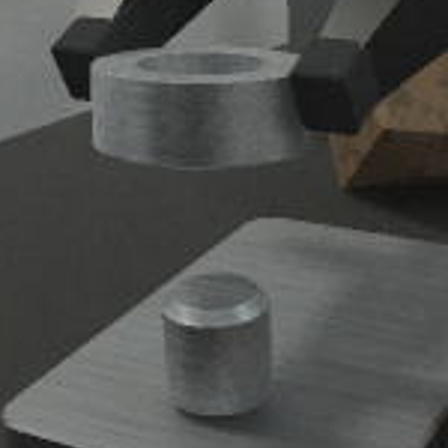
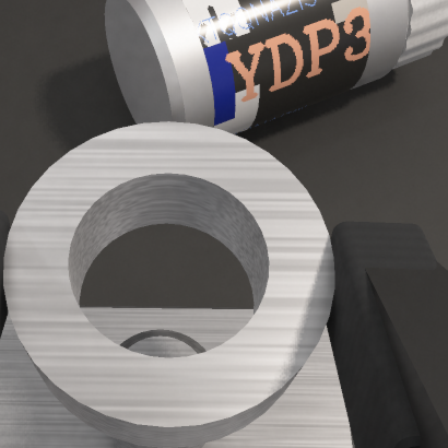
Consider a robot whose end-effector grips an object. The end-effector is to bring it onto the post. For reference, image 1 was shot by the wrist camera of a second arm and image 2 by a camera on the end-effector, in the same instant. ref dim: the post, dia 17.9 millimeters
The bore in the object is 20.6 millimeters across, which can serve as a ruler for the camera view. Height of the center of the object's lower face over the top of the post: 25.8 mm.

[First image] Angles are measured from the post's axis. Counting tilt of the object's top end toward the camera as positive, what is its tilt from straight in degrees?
-5°
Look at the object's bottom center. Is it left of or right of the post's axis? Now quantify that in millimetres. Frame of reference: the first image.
0 mm
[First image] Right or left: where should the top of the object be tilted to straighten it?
left
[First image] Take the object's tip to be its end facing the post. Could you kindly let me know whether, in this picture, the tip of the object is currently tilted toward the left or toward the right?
The tip is tilted toward the left.
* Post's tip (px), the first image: [214, 291]
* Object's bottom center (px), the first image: [202, 141]
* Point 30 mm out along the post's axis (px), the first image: [203, 115]
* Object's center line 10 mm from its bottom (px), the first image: [202, 77]
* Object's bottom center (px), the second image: [166, 301]
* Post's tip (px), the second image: [160, 379]
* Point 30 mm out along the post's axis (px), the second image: [163, 286]
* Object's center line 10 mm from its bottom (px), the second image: [168, 268]
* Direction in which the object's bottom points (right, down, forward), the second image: [0.01, 0.40, 0.92]
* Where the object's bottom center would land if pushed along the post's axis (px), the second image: [163, 378]
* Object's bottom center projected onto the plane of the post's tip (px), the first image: [211, 291]
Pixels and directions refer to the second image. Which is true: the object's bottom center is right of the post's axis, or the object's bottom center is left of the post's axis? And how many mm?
0 mm
